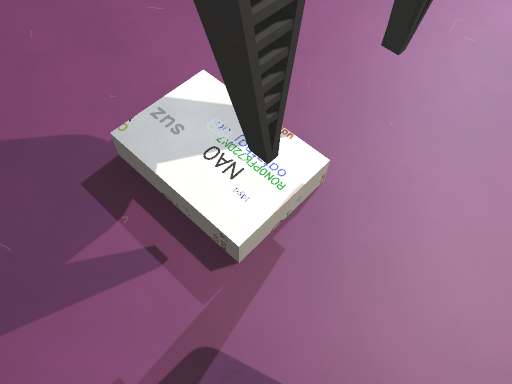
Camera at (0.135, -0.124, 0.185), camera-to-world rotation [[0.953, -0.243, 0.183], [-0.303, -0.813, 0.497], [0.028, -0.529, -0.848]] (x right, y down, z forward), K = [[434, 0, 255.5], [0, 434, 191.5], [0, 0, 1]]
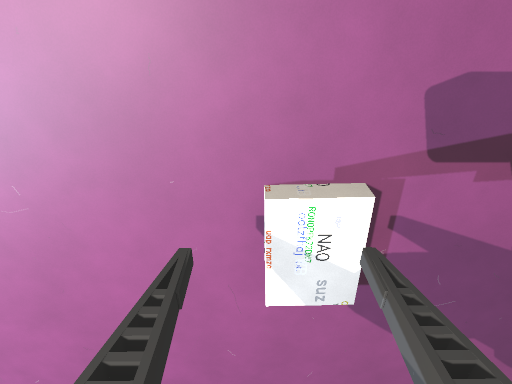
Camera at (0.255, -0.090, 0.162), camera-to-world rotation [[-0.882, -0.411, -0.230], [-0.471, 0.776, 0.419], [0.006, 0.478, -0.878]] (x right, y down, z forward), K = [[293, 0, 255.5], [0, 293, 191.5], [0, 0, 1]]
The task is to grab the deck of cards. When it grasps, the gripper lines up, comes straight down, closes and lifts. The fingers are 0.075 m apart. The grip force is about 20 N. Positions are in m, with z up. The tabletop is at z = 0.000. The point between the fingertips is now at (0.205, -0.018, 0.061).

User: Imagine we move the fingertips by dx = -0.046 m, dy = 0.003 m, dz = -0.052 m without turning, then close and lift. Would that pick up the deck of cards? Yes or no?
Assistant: No
